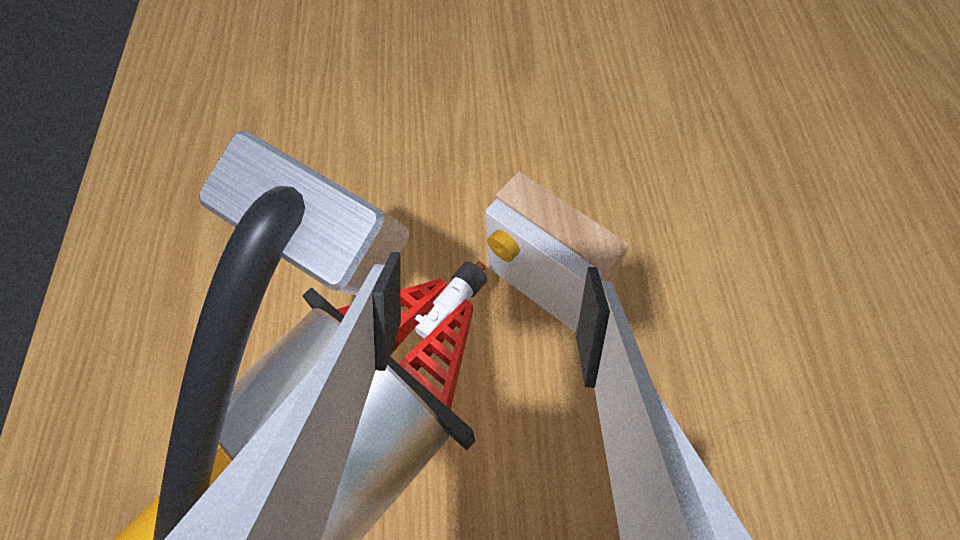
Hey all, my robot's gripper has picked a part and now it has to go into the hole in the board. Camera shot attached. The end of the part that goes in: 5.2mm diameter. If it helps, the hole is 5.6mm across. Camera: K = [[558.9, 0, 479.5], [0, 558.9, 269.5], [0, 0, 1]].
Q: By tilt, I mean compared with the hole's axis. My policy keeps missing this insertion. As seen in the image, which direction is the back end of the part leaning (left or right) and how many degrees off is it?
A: Right, 3 degrees
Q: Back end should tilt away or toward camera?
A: away
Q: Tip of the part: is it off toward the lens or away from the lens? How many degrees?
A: Away from the lens, 7°
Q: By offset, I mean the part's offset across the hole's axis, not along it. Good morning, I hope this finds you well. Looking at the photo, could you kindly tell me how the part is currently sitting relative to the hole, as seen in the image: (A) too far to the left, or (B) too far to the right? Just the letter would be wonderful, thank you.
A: A
